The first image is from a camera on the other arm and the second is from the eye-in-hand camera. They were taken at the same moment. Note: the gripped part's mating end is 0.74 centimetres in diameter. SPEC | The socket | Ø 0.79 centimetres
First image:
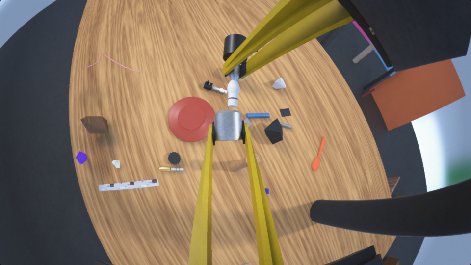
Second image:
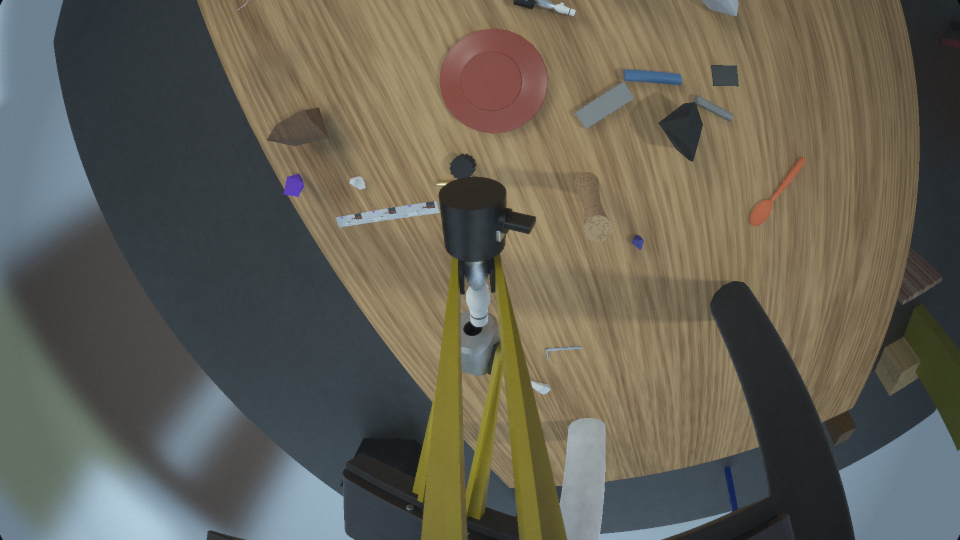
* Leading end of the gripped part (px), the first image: (232, 106)
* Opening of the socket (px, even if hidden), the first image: (228, 113)
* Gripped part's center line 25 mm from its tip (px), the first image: (234, 76)
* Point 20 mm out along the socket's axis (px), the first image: (227, 87)
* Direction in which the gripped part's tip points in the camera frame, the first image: [-0.05, 0.99, -0.11]
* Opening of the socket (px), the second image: (472, 328)
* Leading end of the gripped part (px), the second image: (479, 320)
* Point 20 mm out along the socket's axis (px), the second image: (465, 297)
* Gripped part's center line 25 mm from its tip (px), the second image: (476, 278)
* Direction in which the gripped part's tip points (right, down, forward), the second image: [0.03, 0.73, 0.68]
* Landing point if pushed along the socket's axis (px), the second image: (480, 328)
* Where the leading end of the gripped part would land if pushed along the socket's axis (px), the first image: (232, 113)
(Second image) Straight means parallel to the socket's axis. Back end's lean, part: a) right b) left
a
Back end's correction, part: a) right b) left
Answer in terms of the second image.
b
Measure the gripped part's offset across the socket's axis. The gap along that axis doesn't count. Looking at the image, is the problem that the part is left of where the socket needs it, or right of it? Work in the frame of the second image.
It's right of it.
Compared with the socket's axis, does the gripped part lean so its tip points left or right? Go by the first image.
Left
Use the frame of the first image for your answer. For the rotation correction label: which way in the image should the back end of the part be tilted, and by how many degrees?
Left, 5°
